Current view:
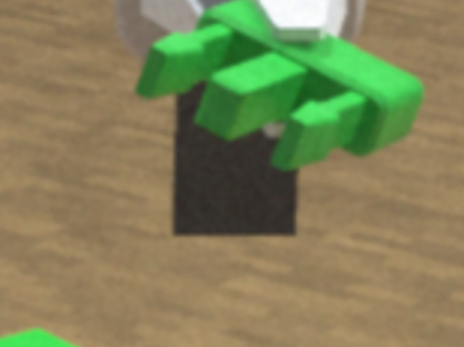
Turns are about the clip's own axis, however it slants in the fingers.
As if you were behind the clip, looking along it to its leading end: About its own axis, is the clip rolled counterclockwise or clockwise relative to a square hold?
Counterclockwise
